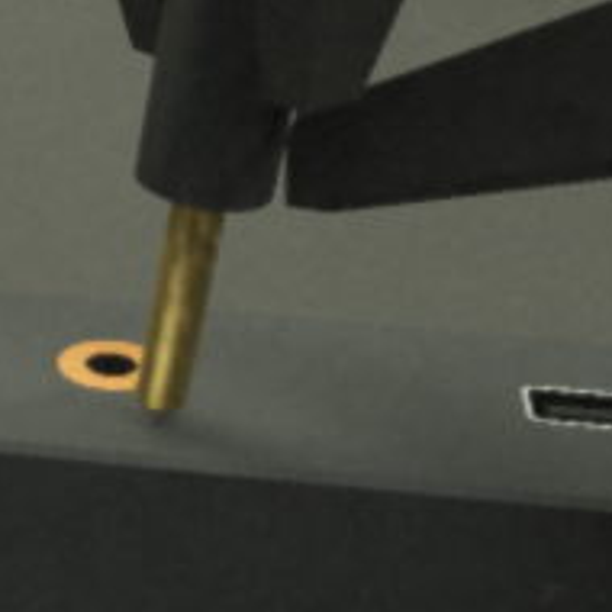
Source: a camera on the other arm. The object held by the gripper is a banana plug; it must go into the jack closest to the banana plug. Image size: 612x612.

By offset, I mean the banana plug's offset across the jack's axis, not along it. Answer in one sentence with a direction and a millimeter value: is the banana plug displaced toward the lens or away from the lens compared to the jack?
It is displaced 8.7 mm toward the lens.
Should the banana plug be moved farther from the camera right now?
Yes
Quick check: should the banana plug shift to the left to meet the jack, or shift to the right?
It should shift to the left.
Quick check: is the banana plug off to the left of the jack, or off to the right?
It's off to the right.
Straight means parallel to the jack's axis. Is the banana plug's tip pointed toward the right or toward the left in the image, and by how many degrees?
Toward the left, 6°
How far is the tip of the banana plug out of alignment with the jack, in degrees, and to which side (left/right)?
6 degrees, left
